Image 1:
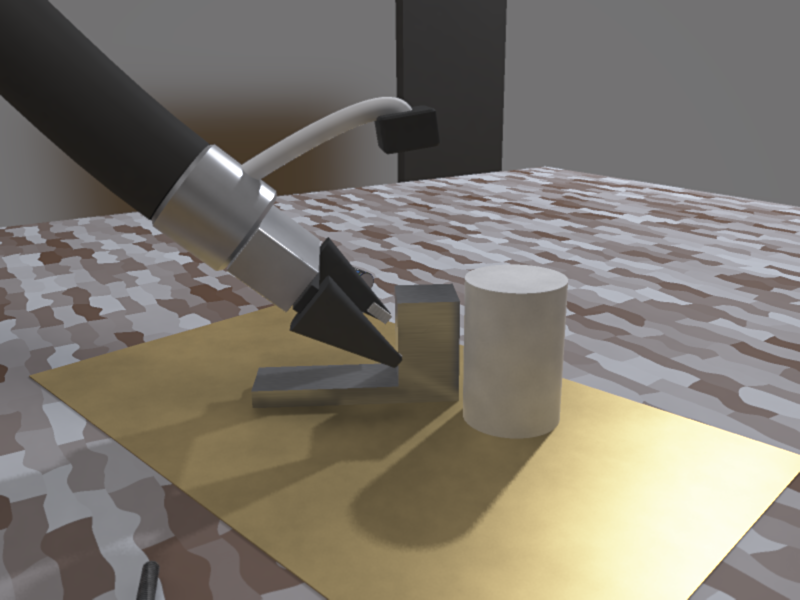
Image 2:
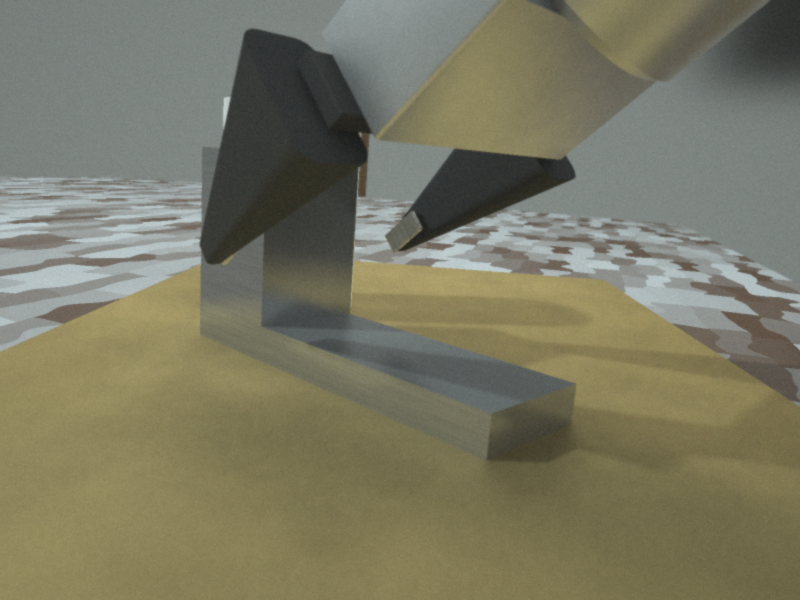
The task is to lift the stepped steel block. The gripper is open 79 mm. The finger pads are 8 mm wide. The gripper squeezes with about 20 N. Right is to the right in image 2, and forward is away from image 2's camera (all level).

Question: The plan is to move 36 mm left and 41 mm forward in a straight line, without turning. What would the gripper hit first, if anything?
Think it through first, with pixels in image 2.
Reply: Path of the gripper's tip: [314, 248] to [241, 230]
Height above the table: 40 mm to 40 mm
After 41 mm, a finger hits the cylinder at [330, 225].
Answer: The cylinder
